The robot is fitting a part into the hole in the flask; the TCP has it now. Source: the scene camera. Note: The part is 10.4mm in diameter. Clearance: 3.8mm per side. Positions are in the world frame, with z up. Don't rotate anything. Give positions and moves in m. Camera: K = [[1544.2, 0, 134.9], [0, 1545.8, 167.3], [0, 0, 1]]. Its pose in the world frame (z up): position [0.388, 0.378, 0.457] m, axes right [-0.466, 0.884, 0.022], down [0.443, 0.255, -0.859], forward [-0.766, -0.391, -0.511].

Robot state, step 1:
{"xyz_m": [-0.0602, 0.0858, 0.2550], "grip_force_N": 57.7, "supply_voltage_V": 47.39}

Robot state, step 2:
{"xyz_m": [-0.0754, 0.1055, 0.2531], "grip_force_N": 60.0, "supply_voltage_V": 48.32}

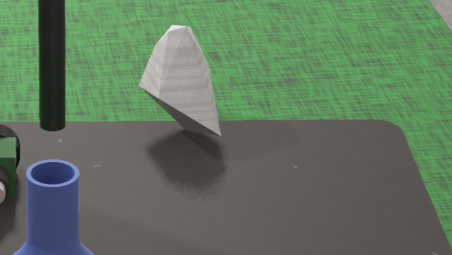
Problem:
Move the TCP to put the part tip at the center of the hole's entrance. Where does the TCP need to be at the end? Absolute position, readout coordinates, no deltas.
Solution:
[-0.0768, 0.1046, 0.2298]
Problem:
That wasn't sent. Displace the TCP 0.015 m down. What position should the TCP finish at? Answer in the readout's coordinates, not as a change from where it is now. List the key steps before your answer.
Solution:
Now at [-0.0754, 0.1055, 0.2531]
Move by [0.0000, 0.0000, -0.0150]
x: -0.0754 + 0.0000 = -0.0754
y: 0.1055 + 0.0000 = 0.1055
z: 0.2531 - 0.0150 = 0.2381
Answer: [-0.0754, 0.1055, 0.2381]
